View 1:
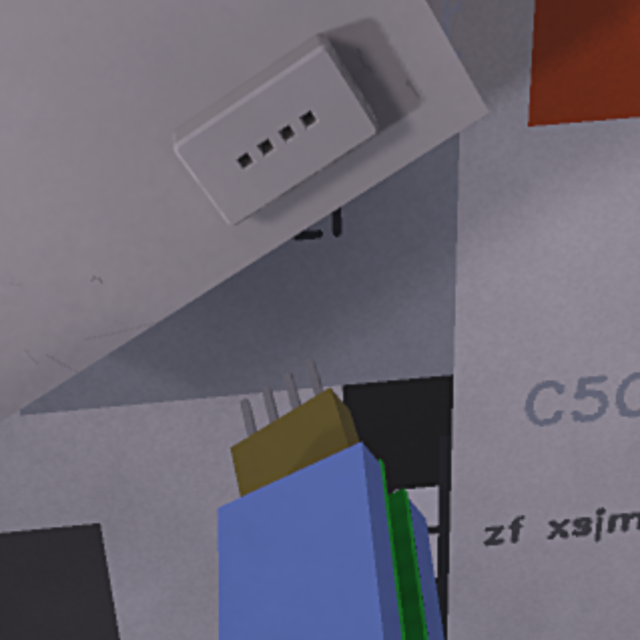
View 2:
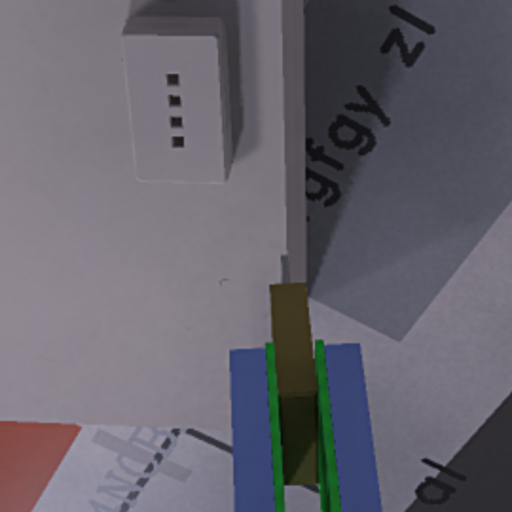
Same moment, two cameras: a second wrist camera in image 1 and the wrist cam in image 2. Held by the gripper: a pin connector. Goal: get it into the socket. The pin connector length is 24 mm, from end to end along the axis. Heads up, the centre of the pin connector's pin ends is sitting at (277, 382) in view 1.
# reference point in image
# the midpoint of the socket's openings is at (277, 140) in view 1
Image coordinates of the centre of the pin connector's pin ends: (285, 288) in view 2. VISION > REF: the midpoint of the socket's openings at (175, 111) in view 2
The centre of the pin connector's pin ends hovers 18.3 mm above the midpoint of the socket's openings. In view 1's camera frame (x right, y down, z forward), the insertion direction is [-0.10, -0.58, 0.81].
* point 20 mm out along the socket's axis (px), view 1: (296, 225)
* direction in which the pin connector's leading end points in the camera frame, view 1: [-0.17, -0.67, 0.73]
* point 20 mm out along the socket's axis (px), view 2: (145, 205)
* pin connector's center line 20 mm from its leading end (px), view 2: (296, 412)
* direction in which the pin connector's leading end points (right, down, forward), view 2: [-0.04, -0.62, 0.78]
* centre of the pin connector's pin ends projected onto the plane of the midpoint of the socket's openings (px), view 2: (298, 198)
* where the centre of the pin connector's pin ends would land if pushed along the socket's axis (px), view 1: (262, 293)
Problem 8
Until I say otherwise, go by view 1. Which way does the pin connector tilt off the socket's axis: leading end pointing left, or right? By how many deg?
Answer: left, 3 degrees
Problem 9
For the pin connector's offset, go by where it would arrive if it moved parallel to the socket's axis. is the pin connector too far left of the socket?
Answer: yes
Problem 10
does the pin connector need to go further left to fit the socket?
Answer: no
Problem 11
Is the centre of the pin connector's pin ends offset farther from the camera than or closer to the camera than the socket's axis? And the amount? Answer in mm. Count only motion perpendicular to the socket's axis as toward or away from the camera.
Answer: farther, 16.7 mm
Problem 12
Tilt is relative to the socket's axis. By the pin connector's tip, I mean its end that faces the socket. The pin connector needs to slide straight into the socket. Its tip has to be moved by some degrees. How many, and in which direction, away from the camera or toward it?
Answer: 7 degrees, away from the camera.
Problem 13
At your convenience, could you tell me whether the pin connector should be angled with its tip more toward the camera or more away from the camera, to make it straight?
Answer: Away
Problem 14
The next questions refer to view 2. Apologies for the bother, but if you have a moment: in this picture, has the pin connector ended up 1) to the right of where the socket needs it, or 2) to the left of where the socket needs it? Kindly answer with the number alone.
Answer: 1
